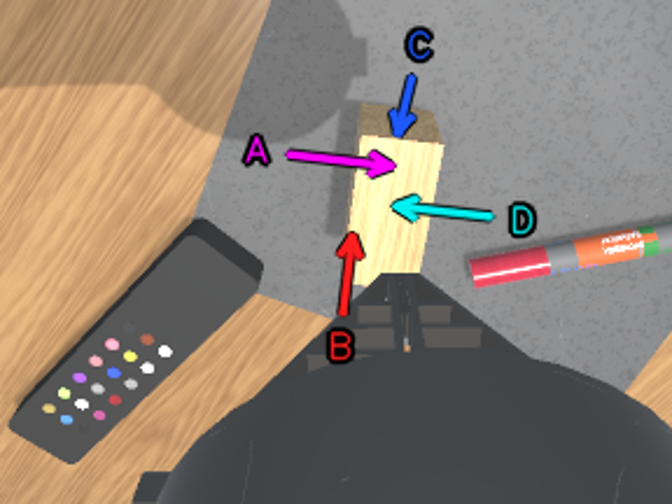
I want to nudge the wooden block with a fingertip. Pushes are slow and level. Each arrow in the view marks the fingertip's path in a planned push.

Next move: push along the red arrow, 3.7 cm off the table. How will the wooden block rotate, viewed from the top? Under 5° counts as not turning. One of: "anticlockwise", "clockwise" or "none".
clockwise
